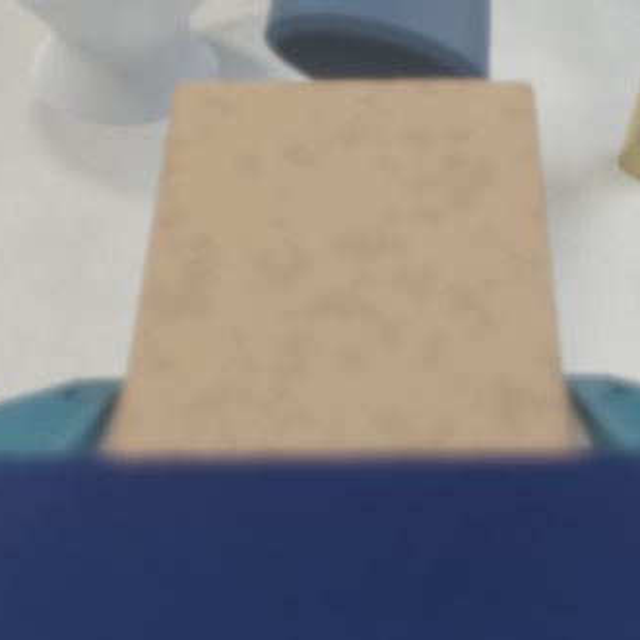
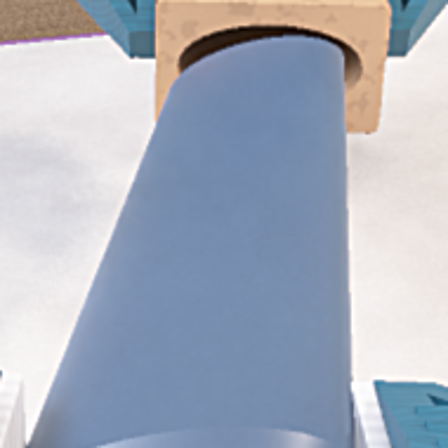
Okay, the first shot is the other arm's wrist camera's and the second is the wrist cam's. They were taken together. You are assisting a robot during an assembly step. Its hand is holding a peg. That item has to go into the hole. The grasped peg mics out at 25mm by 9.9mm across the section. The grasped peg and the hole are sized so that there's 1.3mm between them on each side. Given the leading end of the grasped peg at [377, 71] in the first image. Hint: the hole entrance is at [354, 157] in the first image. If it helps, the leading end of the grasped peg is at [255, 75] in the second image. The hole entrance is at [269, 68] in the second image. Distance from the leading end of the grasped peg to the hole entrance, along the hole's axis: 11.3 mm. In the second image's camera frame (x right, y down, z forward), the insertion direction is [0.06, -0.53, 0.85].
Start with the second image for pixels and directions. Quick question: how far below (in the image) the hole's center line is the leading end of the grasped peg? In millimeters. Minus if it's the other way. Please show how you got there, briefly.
Leading end at [255, 75], hole at [269, 68]
Gap along the axis ≈ 11.3 mm
Pushed straight in, it lands at [255, 56]
Its miss has a component of 11.4 px toward the top of the picture
Scale that way ≈ 6.91 px/mm
Offset = 11.4 / 6.91 = 1.6 mm
Answer: -1.6
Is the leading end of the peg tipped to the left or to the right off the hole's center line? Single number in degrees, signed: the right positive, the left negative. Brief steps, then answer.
Leading end at [255, 75]
50 mm back along its center line: [231, 198]
If it were straight, that would be at [258, 195]
The difference has a component of 27.5 px to the left
At about 9.37 px/mm, that's 27.5 / 9.37 = 2.9 mm
Its tail end leans asin(2.9 / 50) = 3° that way, so its leading end points to the right
Answer: 3
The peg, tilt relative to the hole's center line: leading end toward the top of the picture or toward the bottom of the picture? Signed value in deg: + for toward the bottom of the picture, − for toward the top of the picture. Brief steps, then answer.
Leading end at [255, 75]
50 mm back along its center line: [231, 198]
If it were straight, that would be at [258, 195]
The difference has a component of 4.0 px toward the bottom of the picture
At about 9.06 px/mm, that's 4.0 / 9.06 = 0.4 mm
Its tail end leans asin(0.4 / 50) = 0° that way
Answer: 0
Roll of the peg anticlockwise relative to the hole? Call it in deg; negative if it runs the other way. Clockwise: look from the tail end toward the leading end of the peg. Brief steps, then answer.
Across its leading end, its midline runs from [180, 93] to [332, 57]
Matched to the hole, that would run from [178, 72] to [333, 79]
So it's rolled about 15° anticlockwise
Answer: 15
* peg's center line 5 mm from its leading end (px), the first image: [380, 41]
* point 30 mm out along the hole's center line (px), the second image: [273, 126]
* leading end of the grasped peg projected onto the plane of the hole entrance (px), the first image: [376, 145]
